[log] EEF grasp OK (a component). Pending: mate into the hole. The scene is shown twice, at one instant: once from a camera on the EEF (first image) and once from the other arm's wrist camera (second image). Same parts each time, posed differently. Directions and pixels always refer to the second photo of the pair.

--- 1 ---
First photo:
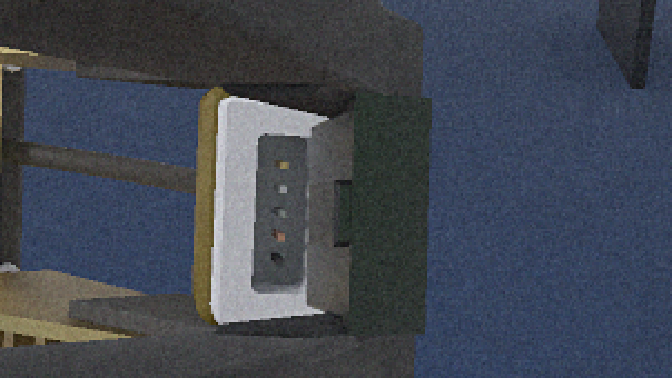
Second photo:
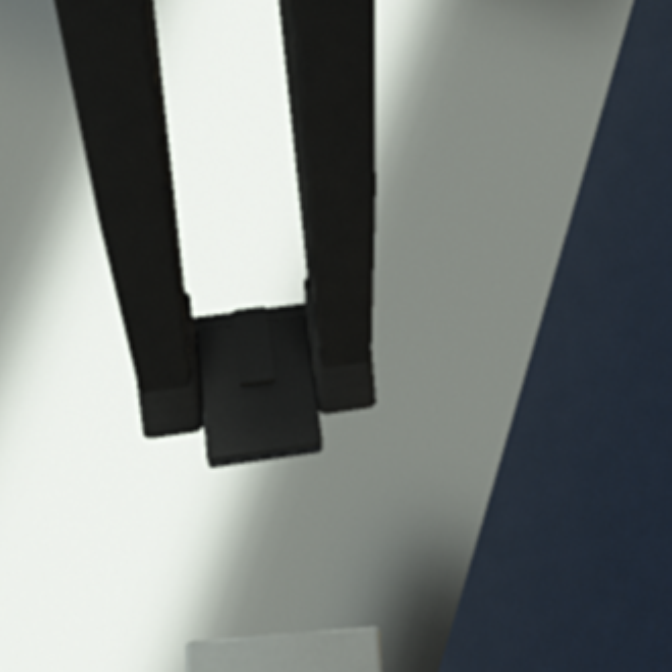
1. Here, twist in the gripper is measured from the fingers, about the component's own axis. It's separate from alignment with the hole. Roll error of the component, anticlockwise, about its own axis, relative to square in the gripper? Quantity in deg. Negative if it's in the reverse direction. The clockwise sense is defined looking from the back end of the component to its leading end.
0.0
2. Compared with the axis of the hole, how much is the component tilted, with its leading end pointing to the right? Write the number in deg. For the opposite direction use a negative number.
+4.7
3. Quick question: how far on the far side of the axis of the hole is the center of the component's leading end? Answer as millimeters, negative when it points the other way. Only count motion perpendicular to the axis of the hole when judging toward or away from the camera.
+2.3
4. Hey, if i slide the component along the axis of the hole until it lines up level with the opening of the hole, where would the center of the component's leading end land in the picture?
x=271, y=636
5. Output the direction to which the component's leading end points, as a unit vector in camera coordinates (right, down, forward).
[0.16, 0.88, -0.46]

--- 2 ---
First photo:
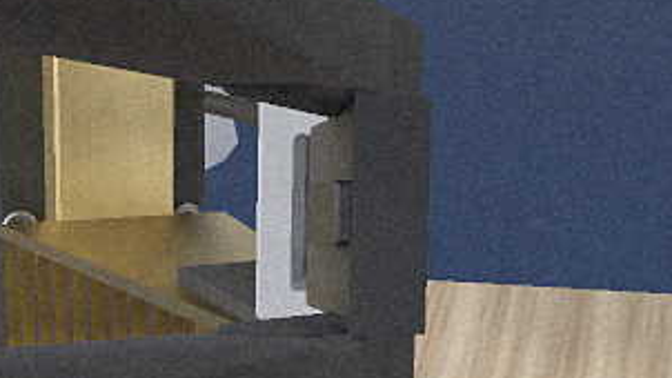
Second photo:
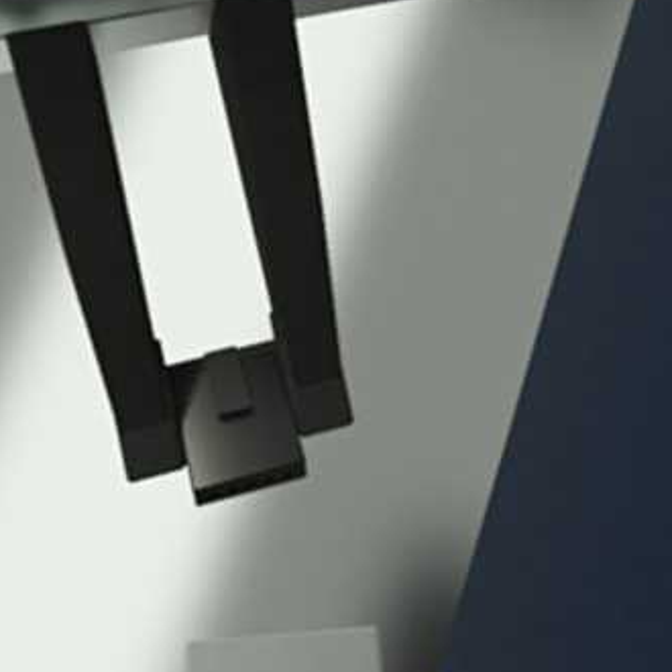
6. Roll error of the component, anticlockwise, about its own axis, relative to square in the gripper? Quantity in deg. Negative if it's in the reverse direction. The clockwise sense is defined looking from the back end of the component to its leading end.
0.0
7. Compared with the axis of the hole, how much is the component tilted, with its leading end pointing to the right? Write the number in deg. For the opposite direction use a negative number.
+11.3
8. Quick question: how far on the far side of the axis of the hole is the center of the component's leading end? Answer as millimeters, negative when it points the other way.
+4.2
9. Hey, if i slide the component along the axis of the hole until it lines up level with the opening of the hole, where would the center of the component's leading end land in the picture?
x=255, y=638
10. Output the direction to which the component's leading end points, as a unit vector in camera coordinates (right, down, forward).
[0.29, 0.70, -0.66]

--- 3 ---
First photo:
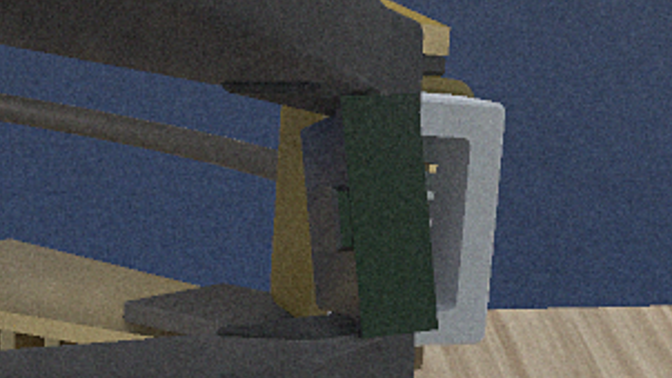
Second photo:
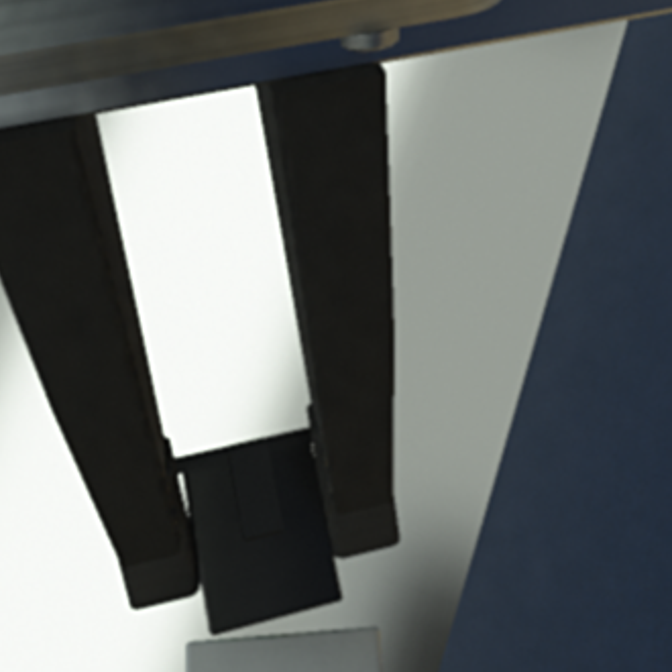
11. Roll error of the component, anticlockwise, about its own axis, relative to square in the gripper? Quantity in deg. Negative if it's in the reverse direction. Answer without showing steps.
+6.7
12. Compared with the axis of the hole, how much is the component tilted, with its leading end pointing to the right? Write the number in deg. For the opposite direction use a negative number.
+9.2
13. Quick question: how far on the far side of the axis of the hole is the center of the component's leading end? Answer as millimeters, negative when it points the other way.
-9.9
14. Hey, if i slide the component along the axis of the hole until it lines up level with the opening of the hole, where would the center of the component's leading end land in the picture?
x=276, y=633
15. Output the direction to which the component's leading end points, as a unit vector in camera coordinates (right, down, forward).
[0.22, 0.94, -0.26]

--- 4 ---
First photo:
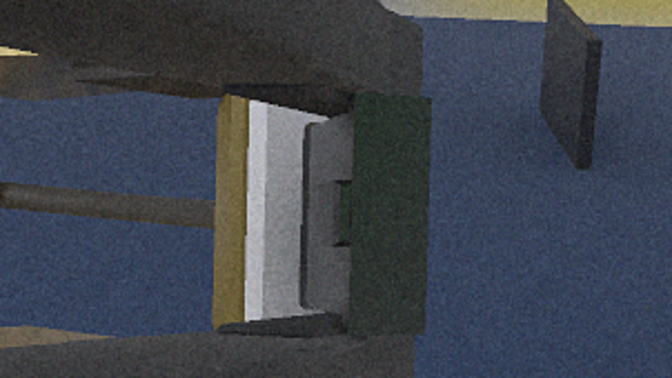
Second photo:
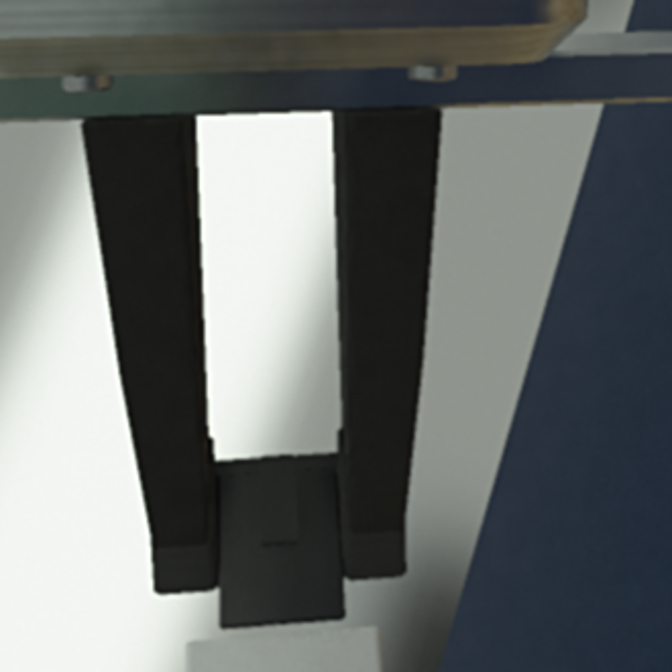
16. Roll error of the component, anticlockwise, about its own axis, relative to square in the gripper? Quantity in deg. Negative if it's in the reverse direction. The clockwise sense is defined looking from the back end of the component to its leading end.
0.0
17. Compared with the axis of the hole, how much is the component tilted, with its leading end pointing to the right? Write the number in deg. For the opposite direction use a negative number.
0.0
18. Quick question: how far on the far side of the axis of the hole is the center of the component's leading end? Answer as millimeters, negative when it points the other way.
0.0
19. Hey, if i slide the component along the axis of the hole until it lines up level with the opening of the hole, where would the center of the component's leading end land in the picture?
x=283, y=634
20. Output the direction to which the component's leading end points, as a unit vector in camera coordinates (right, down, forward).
[0.08, 0.90, -0.43]

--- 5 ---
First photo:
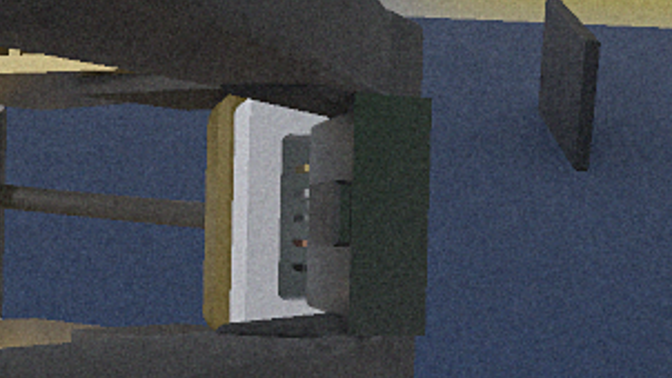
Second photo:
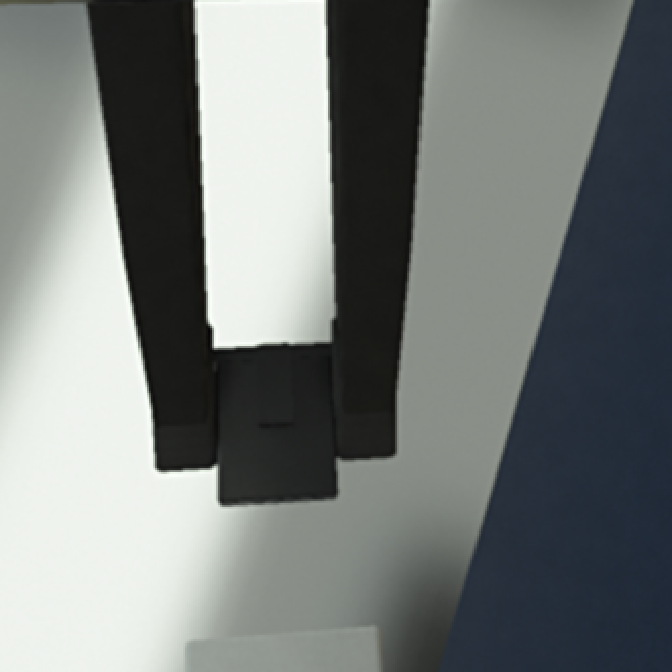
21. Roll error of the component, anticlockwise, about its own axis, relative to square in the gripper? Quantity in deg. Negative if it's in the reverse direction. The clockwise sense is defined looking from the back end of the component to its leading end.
0.0
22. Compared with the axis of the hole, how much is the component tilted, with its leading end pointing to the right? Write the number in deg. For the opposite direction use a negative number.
-0.1
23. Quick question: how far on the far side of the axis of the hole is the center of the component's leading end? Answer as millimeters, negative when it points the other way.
-0.3
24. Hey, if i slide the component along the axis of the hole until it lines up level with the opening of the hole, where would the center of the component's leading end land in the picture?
x=283, y=634
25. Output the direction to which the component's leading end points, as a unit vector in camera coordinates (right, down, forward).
[0.07, 0.90, -0.43]

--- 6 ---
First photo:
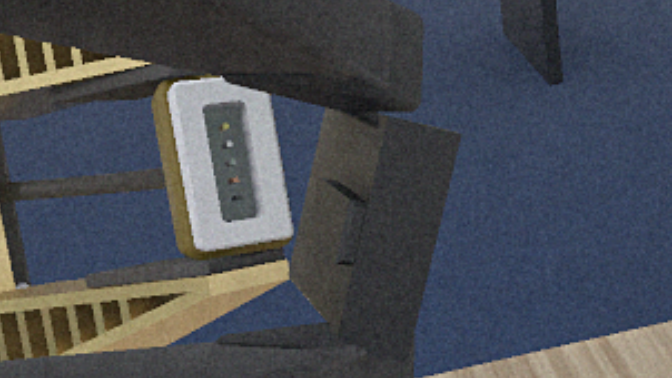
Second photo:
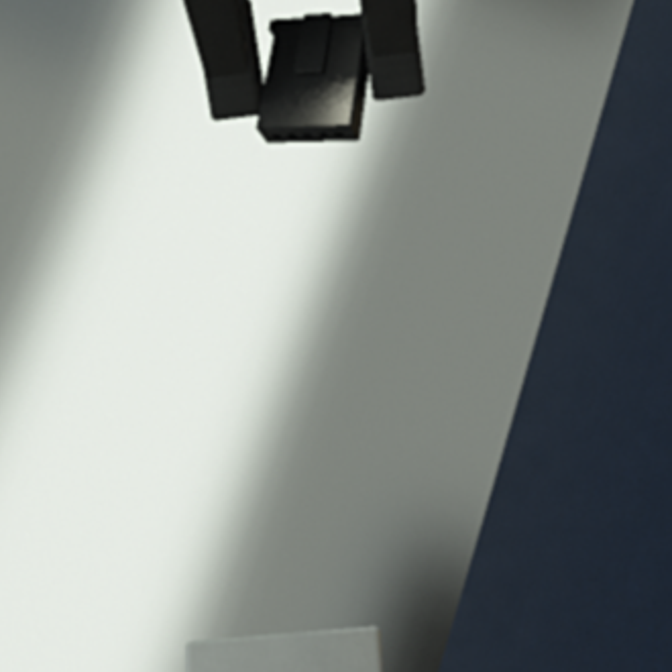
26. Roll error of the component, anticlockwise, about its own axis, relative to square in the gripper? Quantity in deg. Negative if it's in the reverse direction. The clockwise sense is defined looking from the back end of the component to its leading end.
-8.7
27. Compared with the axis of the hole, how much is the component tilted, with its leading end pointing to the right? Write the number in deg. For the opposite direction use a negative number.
-11.0
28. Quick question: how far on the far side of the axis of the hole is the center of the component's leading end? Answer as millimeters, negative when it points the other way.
+0.1
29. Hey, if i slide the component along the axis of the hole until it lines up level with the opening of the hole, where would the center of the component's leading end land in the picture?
x=334, y=630
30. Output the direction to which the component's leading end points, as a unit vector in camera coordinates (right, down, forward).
[-0.12, 0.89, -0.45]
